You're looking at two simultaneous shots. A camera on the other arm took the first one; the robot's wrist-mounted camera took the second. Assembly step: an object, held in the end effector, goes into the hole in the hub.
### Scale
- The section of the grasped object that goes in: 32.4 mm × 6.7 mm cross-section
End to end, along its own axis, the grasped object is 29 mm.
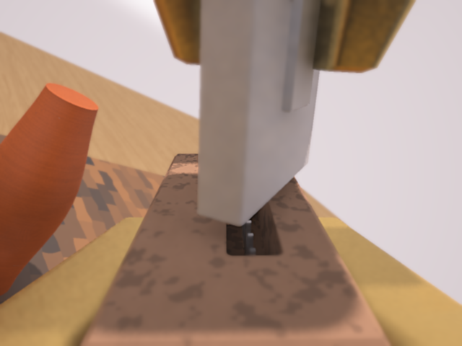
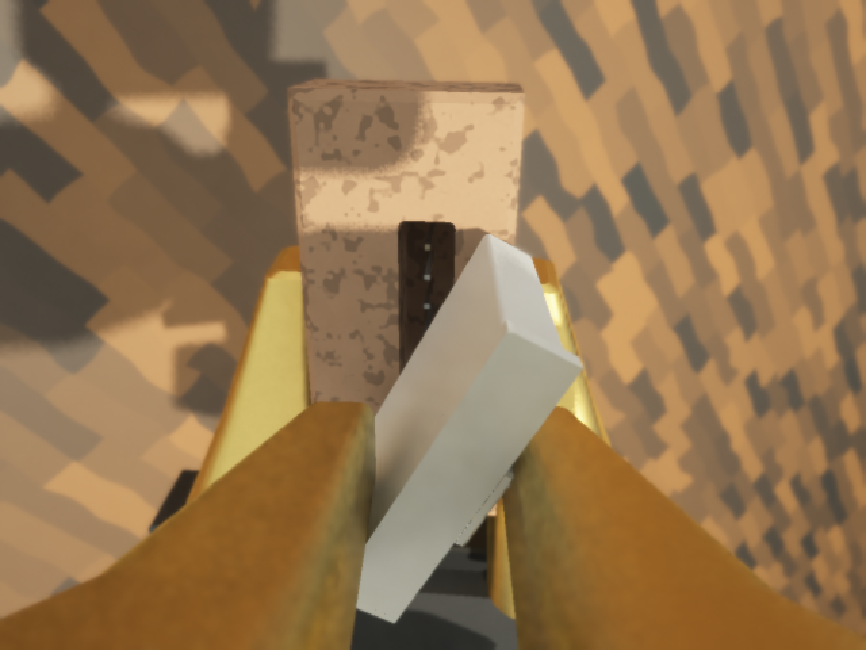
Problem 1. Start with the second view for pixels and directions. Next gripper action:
Swing the object's rear end 2.8 deg left, pivoting on its leading end. Roll it 27.8 deg counterclockwise, as seen from its rear end. Shift the object 3 mm left and 1 mm to the far side. Then guide it straight in.

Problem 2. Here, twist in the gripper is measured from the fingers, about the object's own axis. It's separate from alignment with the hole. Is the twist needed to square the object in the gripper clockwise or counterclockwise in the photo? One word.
counterclockwise

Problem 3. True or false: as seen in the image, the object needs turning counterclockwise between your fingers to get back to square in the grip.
True

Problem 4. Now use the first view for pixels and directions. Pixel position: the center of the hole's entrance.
(247, 202)

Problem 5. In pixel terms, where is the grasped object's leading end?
(264, 184)

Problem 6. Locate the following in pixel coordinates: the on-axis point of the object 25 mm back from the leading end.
(278, 23)

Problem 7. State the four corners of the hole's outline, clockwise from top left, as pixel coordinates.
(225, 171), (259, 171), (284, 255), (225, 256)

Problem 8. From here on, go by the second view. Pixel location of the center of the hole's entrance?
(425, 339)

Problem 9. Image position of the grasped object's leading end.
(445, 347)

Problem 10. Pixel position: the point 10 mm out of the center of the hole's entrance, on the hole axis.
(419, 375)

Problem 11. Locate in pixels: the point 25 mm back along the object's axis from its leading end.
(444, 466)

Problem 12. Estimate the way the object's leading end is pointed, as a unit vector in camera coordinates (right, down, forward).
[0.02, -0.43, 0.90]

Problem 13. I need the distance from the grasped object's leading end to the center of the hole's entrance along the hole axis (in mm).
3 mm

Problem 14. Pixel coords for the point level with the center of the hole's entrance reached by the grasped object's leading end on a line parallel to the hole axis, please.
(446, 337)

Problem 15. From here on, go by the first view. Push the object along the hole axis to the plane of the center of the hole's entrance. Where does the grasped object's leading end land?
(263, 201)

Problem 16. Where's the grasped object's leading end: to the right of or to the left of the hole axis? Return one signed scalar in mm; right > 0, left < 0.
3

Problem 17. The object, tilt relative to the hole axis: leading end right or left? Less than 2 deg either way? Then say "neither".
left

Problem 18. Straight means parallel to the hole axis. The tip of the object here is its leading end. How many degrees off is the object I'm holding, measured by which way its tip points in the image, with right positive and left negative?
-2.8°
